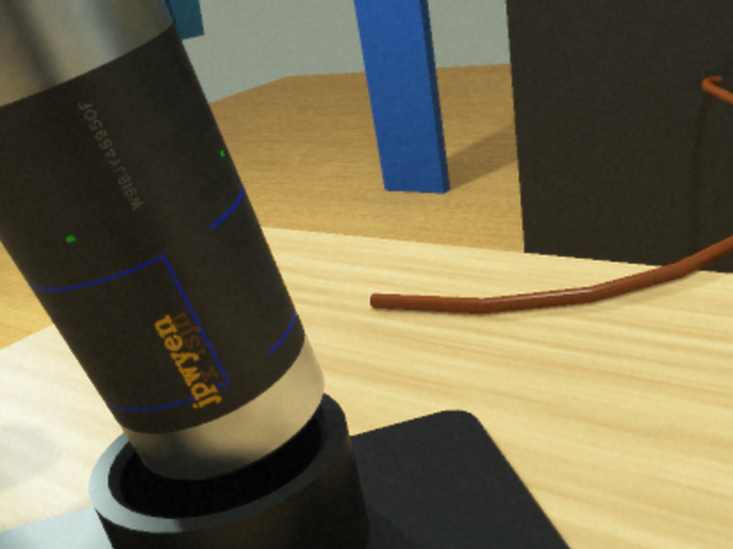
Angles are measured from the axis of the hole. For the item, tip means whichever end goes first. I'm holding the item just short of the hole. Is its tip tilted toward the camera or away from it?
Away from the camera.
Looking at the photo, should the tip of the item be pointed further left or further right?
It should be pointed further left.
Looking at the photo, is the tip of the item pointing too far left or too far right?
It's pointing too far right.
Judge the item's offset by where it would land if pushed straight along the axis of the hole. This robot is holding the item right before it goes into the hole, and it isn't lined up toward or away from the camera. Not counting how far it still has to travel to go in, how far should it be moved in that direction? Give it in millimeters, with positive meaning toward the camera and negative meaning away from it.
+5 mm
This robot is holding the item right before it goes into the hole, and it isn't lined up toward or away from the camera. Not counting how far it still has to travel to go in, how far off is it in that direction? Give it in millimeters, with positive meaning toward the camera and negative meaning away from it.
-5 mm
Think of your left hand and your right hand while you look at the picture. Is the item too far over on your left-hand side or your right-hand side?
It's too far over on the right-hand side.
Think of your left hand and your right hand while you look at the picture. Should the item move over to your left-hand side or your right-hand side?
It should move over to the left-hand side.
